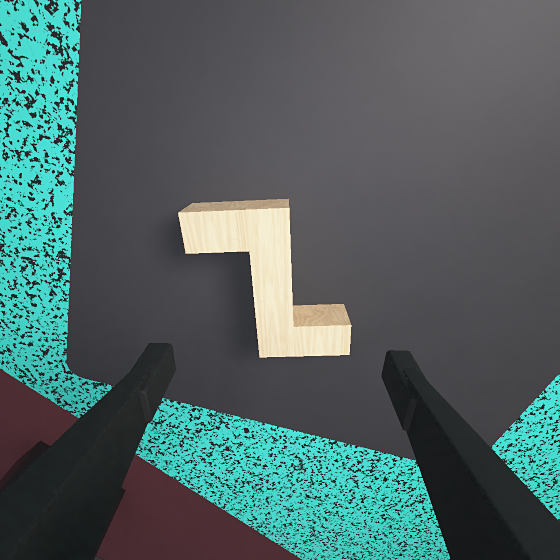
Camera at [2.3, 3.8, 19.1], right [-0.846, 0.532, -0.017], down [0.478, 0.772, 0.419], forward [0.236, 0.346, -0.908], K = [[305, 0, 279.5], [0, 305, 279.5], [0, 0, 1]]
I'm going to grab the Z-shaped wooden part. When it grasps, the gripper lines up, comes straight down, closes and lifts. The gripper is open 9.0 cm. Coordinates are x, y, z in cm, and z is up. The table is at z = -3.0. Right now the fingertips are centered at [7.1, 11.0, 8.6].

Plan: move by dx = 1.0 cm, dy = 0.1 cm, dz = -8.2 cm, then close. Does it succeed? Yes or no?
No
